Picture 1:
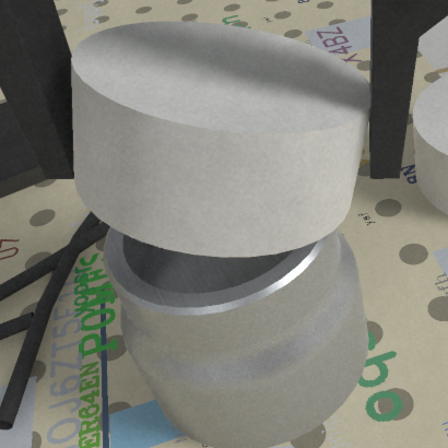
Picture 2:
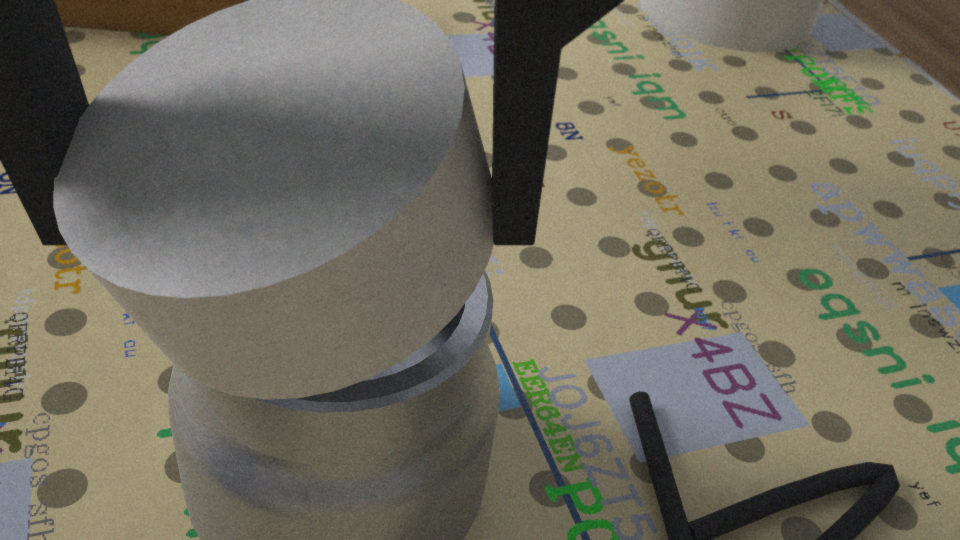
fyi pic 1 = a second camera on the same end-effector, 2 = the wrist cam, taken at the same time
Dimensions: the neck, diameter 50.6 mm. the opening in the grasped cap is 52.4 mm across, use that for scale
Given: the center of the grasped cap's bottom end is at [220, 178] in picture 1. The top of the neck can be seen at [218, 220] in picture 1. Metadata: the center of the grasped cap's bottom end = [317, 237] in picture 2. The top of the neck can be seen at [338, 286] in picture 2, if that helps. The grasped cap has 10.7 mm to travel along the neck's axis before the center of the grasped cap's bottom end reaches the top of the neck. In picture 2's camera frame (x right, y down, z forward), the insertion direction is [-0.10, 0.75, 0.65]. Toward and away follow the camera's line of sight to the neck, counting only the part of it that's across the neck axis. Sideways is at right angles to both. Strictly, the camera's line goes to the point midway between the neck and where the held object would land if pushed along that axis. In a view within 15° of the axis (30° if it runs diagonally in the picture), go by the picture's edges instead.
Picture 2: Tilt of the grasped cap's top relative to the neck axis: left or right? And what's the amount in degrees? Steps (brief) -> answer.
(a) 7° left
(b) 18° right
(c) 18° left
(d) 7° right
Lower end at [317, 237]
20 mm back along its center line: [268, 145]
If it were straight, that would be at [315, 125]
The difference has a component of 46.8 px left
At about 7.5 px/mm, that's 46.8 / 7.5 = 6.2 mm
Its top leans asin(6.2 / 20) = 18° that way, so its lower end points right
Answer: c
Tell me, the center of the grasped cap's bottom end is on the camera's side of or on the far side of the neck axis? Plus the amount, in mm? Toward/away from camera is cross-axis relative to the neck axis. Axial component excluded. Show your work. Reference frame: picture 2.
Picture 2: lower end at [317, 237], neck at [338, 286]
Picture 1: lower end at [220, 178], neck at [218, 220]
Let g be the gap along the axis, d the offset away from picture 2's camera, and s the offset to the right in picture 2
s ≈ -3.1 mm
In picture 2 it looks 7.4 mm out along the axis: 0.74 g + 0.68 d + 0.01 s = 7.4
In picture 1 it looks 8.1 mm out along the axis: 0.76 g - 0.63 d + 0.16 s = 8.1
Solving: g = 10.7 mm, d = -0.7 mm
Answer: Camera's side, 0.7 mm
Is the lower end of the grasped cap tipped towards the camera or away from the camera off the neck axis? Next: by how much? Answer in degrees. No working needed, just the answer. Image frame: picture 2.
Away, 10°
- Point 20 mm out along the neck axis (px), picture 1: [193, 147]
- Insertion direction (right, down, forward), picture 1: [0.10, 0.74, 0.66]
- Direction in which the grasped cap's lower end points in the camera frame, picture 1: [-0.19, 0.85, 0.49]
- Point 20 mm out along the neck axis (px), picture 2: [337, 185]
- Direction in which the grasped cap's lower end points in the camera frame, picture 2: [0.19, 0.59, 0.78]
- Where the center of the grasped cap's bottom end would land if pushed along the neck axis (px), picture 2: [318, 289]
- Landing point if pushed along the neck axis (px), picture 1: [231, 215]
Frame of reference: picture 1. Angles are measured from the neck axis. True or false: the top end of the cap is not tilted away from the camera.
False
